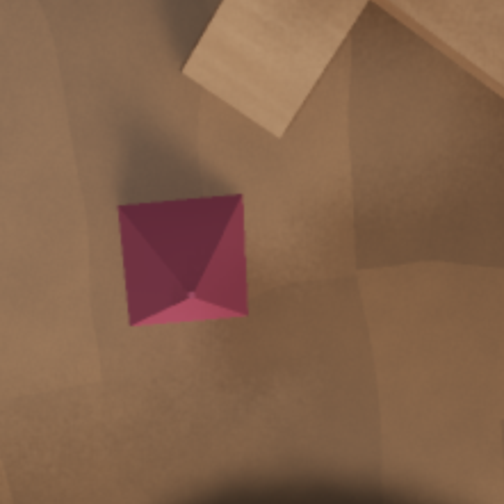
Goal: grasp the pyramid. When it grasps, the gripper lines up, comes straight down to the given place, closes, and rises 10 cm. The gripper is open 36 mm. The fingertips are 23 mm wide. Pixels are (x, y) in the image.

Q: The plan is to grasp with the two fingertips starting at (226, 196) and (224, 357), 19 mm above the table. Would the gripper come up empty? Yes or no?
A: No
